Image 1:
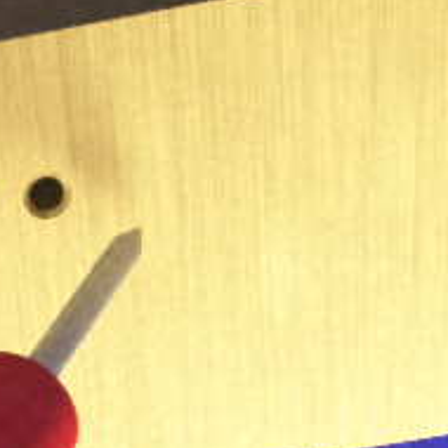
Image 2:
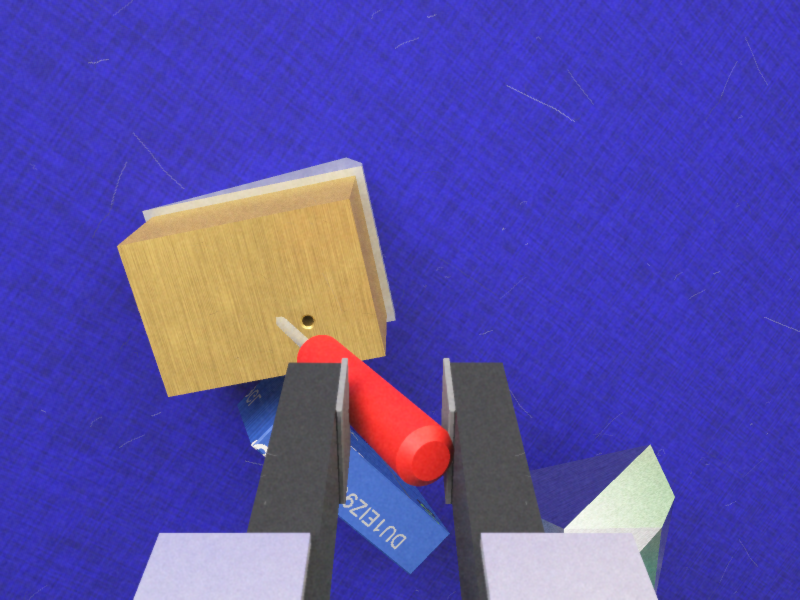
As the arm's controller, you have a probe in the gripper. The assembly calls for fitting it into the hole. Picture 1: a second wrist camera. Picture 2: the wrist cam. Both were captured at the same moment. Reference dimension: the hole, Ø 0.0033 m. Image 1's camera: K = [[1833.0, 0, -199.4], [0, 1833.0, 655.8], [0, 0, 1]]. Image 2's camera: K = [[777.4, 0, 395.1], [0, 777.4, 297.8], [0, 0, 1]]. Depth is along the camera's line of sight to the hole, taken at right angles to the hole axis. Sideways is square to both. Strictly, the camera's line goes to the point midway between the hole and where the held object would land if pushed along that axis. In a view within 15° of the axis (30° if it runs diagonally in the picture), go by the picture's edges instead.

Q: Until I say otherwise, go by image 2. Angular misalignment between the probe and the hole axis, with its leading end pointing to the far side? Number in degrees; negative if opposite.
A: 12.9

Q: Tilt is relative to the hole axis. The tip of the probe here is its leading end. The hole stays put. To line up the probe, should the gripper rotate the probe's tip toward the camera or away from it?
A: Rotate the tip 12.9° toward the camera.

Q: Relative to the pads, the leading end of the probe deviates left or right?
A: left
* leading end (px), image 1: (139, 229)
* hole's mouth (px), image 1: (47, 196)
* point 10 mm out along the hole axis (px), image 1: (61, 238)
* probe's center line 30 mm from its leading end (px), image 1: (31, 383)
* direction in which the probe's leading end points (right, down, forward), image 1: [0.41, -0.57, 0.71]
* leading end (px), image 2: (276, 317)
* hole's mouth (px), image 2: (307, 321)
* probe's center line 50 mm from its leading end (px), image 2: (342, 378)
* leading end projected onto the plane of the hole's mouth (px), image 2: (277, 314)
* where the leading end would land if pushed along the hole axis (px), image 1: (135, 219)
